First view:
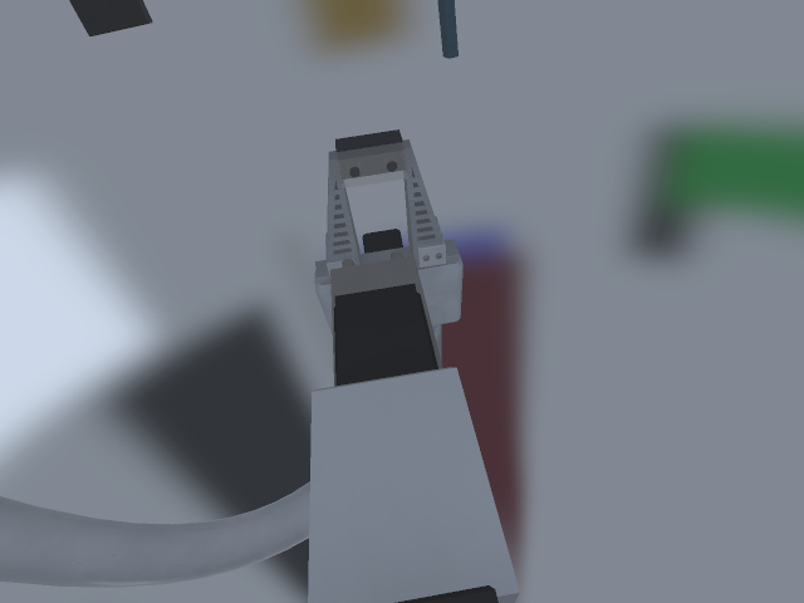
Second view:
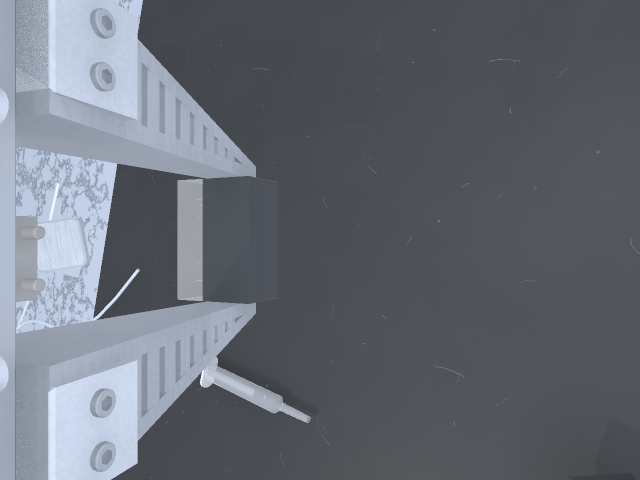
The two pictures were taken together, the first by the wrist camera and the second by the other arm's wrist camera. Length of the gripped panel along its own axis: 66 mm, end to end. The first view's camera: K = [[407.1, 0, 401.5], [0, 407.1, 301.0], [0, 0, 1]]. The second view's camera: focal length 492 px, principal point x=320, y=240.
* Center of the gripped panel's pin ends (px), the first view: x=372, y=258
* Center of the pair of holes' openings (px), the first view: x=373, y=169
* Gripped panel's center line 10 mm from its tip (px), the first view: x=374, y=275
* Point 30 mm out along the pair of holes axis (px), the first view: x=379, y=202
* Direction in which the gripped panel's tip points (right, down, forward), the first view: [-0.14, -0.71, 0.69]
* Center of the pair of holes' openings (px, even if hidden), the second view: x=194, y=239
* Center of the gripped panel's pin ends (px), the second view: x=40, y=259
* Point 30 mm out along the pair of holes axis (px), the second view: x=119, y=239
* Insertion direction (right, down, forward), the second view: [0.91, 0.00, -0.41]
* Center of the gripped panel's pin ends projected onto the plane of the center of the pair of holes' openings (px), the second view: x=194, y=262
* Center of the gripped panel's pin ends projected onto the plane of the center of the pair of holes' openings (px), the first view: x=360, y=172

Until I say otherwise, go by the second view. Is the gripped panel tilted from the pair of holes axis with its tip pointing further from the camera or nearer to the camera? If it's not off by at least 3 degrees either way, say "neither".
neither

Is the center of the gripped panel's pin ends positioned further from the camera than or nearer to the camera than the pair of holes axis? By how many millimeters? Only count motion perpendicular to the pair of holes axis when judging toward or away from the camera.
0.2 mm nearer

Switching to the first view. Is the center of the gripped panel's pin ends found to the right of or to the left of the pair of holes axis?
Left

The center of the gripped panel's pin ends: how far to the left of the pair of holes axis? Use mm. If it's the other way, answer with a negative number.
6.7
